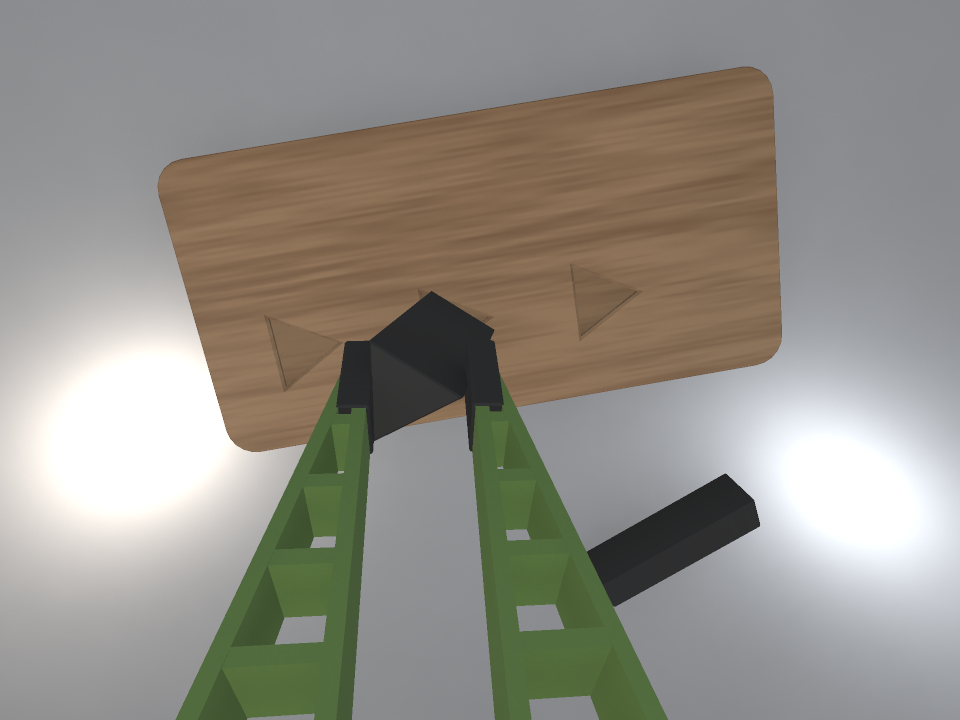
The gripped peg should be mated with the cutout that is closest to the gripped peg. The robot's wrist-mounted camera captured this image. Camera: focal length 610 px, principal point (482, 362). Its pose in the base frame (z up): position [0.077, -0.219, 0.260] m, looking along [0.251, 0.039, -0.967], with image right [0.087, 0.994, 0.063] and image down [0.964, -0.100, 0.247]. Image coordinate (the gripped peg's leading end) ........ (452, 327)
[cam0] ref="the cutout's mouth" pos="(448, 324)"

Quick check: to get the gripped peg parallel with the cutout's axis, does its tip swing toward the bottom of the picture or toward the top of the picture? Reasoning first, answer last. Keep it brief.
Tip at (452, 327)
50 mm back along its center line: (423, 365)
If it were straight, that would be at (455, 361)
The difference has a component of 4.8 px toward the bottom of the picture
At about 3.37 px/mm, that's 4.8 / 3.37 = 1.4 mm
Its back end leans asin(1.4 / 50) = 2° that way, so its tip points toward the top of the picture
Answer: Down
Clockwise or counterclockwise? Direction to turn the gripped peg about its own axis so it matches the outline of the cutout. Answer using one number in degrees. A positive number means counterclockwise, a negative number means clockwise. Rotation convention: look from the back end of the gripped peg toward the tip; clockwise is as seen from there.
10
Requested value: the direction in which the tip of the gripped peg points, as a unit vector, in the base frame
[-0.01, 0.19, -0.98]
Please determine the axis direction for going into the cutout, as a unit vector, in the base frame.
[0.00, 0.00, -1.00]
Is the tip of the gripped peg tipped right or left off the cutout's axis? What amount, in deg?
11 degrees right
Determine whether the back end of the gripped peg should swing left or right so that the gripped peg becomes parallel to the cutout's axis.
Right
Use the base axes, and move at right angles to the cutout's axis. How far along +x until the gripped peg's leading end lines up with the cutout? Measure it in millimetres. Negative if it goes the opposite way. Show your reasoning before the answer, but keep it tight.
Move right ≈ -1.6 mm, along [0.09, 1.00, 0.00]
Move toward the bottom of the picture ≈ 0.4 mm, along [1.00, -0.09, 0.00]
x: -1.6 × 0.09 + 0.4 × 1.0 = 0.3 mm
Answer: 0.3
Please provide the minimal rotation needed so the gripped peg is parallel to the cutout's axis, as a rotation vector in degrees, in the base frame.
[-11, -1, 0]
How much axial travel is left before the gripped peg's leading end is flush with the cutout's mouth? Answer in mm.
Can't tell exactly from nearly end-on: roughly 0 to 19 mm. A look from the side would help.
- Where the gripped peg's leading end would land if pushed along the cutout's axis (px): (452, 323)
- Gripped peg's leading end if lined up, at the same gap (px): (448, 328)
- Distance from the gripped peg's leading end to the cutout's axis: 1.7 mm
